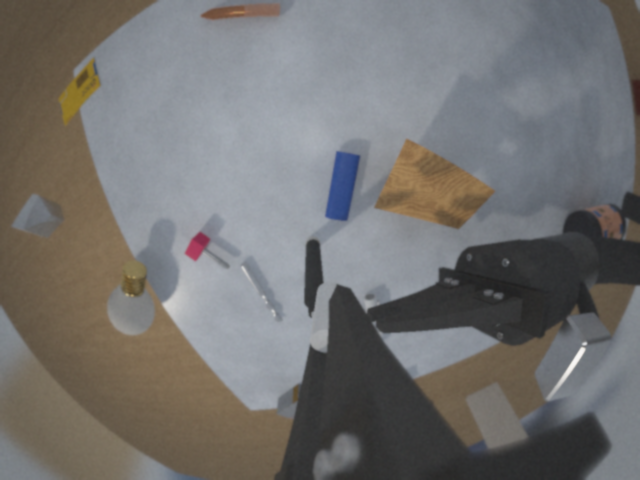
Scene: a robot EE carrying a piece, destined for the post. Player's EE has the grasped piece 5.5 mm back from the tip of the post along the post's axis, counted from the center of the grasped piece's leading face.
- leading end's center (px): (331, 292)
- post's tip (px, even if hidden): (315, 322)
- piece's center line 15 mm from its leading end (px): (329, 315)
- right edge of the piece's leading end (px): (344, 292)
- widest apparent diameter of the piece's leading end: 27 px
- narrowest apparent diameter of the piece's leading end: 22 px
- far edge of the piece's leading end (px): (331, 303)
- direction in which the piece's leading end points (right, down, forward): [0.08, -0.42, 0.91]
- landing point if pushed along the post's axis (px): (330, 285)
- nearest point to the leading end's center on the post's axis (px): (315, 330)
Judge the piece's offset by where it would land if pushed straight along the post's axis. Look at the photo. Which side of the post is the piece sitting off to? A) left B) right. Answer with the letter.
B
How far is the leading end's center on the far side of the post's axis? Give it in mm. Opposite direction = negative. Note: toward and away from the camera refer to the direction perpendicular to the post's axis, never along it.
-22
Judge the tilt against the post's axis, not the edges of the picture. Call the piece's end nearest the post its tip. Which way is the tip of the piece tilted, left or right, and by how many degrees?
Right, 7 degrees
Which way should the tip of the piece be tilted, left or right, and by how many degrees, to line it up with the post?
Left, 7 degrees
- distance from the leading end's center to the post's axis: 24 mm
